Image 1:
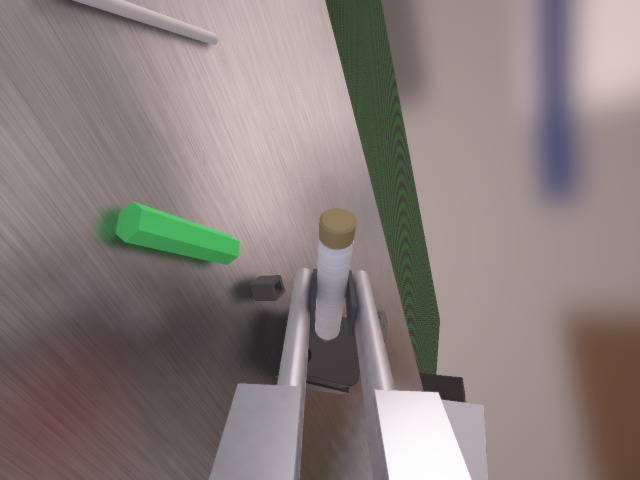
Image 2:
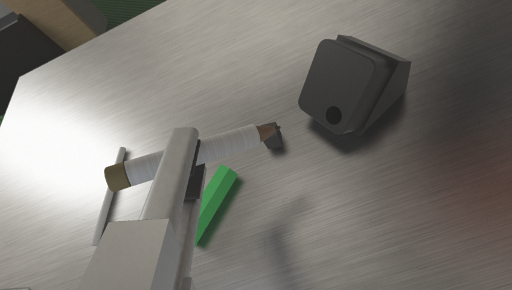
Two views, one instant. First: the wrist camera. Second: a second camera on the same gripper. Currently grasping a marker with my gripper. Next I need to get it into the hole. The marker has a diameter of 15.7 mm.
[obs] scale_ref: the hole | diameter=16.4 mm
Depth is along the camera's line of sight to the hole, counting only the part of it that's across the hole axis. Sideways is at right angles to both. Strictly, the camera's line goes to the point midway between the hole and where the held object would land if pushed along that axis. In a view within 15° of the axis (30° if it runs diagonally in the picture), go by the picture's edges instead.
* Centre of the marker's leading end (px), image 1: (326, 341)
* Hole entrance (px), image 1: (302, 354)
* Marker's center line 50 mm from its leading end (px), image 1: (329, 302)
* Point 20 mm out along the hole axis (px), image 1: (308, 350)
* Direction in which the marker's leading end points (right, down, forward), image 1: [-0.03, 0.68, 0.74]
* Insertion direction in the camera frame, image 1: [-0.29, 0.44, 0.85]
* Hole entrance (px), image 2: (333, 115)
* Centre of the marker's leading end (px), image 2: (280, 127)
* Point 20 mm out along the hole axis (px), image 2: (319, 118)
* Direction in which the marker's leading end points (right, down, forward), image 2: [0.91, -0.29, 0.31]
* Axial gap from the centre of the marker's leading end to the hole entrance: 66.8 mm
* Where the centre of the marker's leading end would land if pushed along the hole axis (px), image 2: (334, 116)
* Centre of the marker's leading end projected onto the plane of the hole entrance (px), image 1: (301, 355)
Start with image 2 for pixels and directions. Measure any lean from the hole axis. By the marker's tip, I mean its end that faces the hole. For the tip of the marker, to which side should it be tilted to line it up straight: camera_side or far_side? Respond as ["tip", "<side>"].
["tip", "far_side"]
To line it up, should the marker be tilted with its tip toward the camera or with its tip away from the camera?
Tilt it 21° with its tip away from the camera.
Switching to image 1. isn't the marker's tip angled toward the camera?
no
